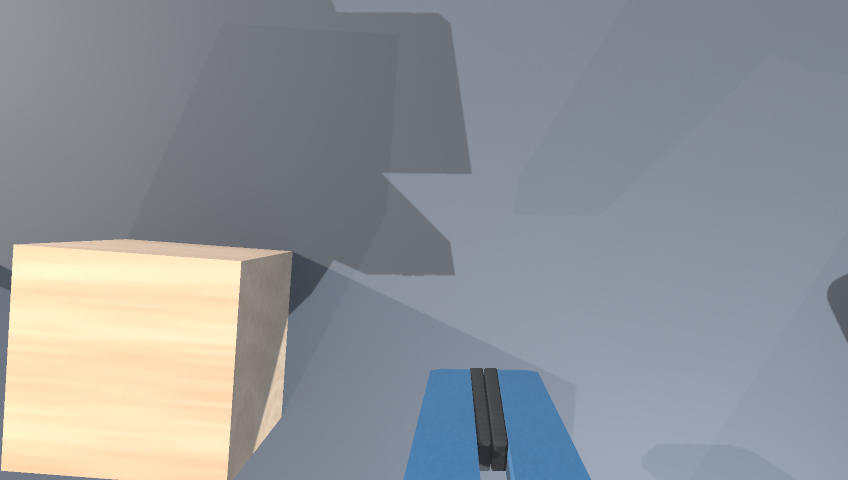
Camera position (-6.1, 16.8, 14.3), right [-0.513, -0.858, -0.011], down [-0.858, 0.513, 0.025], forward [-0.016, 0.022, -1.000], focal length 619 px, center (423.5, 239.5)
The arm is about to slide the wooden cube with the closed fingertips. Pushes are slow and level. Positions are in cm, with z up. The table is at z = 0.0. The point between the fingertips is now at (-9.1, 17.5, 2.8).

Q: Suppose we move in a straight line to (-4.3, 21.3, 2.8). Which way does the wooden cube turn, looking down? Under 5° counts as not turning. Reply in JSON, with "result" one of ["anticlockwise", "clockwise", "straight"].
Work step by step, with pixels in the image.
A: The push goes from (482, 379) to (176, 264).
In the image, it goes mostly left.
The center of mass is at (168, 344). Projected to the push's height, it's at (148, 353).
The push's line passes above the center of mass.
Pushing left, above the center of mass, turns it counterclockwise.
Answer: {"result": "anticlockwise"}

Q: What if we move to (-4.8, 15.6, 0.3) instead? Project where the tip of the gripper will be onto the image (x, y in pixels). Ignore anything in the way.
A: (446, 149)

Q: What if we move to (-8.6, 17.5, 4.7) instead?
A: (477, 385)
